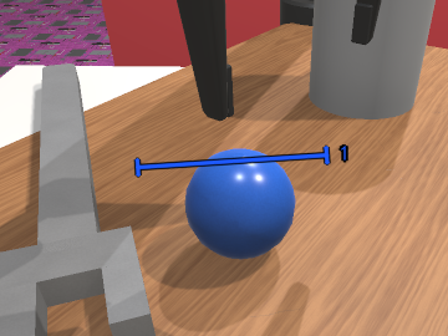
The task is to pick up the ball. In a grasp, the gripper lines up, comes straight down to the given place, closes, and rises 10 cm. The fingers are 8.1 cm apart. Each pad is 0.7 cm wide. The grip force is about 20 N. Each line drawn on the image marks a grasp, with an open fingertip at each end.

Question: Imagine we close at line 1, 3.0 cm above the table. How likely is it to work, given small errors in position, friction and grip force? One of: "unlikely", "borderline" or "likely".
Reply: unlikely
